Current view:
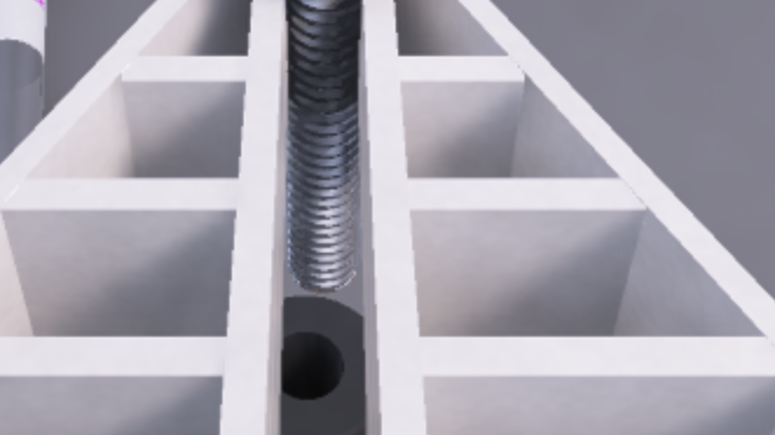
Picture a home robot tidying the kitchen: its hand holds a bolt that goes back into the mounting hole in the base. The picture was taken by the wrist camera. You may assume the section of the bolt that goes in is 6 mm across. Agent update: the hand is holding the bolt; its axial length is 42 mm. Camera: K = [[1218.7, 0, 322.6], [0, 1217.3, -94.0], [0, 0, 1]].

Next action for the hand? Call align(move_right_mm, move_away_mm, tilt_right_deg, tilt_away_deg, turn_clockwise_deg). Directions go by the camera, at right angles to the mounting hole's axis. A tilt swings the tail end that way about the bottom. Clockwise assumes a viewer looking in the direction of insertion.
align(-0.8, -1.7, 2, 4, 0)
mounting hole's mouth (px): (306, 365)
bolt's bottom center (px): (322, 262)
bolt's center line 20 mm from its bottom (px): (325, 110)
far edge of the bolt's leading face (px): (324, 232)
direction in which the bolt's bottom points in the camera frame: [-0.01, 0.74, 0.68]
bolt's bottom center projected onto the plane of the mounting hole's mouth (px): (316, 347)
